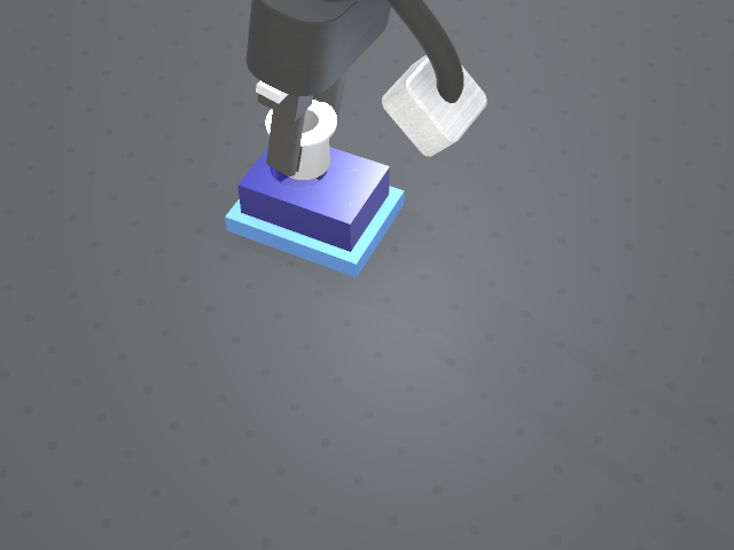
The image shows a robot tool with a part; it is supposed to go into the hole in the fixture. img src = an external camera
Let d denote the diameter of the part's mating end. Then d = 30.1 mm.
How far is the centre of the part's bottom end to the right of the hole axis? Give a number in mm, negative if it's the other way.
3.6

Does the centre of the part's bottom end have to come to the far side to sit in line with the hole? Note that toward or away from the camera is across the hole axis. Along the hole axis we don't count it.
Yes

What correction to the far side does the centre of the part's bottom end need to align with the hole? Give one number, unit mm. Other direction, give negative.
2.4
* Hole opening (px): (299, 167)
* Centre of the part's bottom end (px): (304, 161)
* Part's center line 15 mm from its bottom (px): (303, 143)
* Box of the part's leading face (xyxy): [279, 144, 330, 180]
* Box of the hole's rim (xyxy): [273, 149, 324, 185]
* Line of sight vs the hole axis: 47°

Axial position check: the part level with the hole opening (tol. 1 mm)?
No
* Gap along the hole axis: 6.3 mm
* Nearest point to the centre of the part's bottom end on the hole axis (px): (298, 159)
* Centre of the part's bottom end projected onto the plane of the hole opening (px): (305, 169)
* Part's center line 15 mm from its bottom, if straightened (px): (303, 142)
